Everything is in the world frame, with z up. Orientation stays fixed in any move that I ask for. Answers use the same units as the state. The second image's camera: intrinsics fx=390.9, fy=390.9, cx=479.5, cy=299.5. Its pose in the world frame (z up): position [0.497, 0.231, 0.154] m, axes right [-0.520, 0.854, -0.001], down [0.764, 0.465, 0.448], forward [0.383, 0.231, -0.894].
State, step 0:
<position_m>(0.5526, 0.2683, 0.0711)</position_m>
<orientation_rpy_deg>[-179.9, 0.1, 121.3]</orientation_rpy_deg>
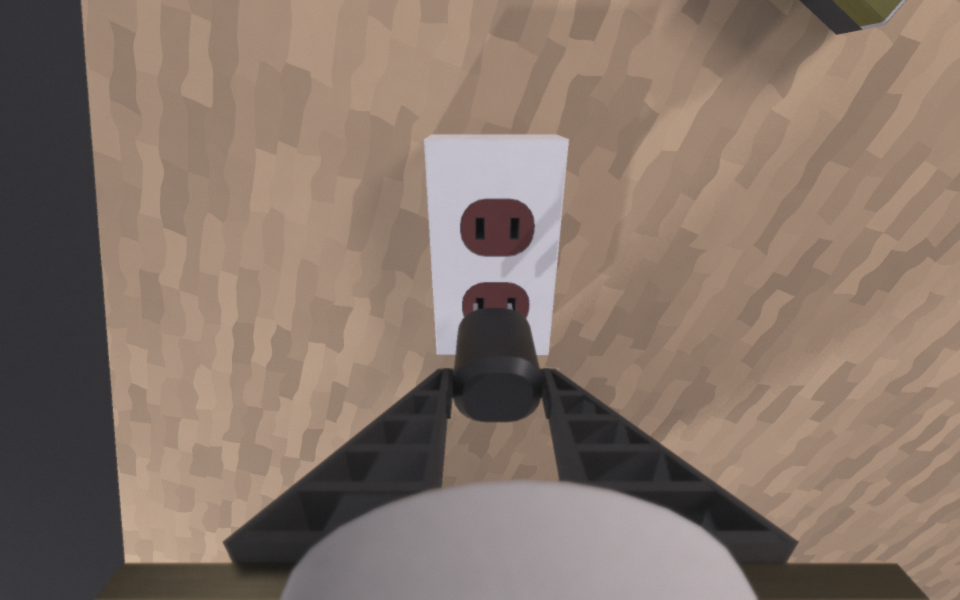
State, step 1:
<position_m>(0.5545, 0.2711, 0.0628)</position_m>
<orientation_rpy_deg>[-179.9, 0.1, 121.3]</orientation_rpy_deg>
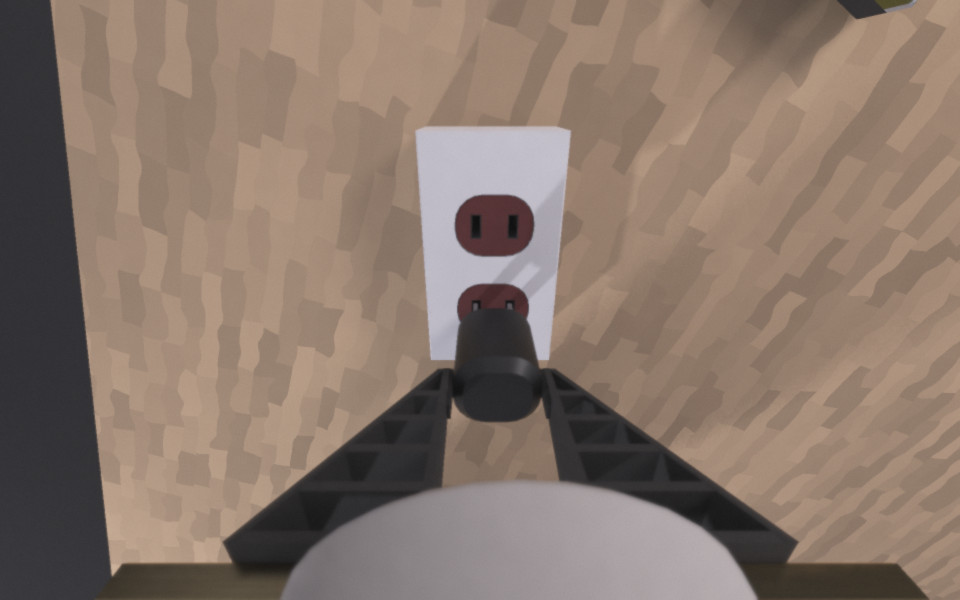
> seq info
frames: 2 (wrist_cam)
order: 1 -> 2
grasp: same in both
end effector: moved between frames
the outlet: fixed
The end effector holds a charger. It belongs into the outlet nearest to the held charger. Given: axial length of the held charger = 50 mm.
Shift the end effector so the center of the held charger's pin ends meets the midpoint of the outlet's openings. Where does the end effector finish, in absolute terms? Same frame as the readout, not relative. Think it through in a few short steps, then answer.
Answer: Now at (0.5545, 0.2711, 0.0628)
Move by (-0.0002, 0.0001, -0.0002)
x: 0.5545 - 0.0002 = 0.5543
y: 0.2711 + 0.0001 = 0.2712
z: 0.0628 - 0.0002 = 0.0626
Final answer: (0.5543, 0.2712, 0.0626)
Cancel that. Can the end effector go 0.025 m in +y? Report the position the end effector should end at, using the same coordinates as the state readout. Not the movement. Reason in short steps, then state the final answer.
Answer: Now at (0.5545, 0.2711, 0.0628)
Move by (0.0000, 0.0250, 0.0000)
x: 0.5545 + 0.0000 = 0.5545
y: 0.2711 + 0.0250 = 0.2961
z: 0.0628 + 0.0000 = 0.0628
Final answer: (0.5545, 0.2961, 0.0628)
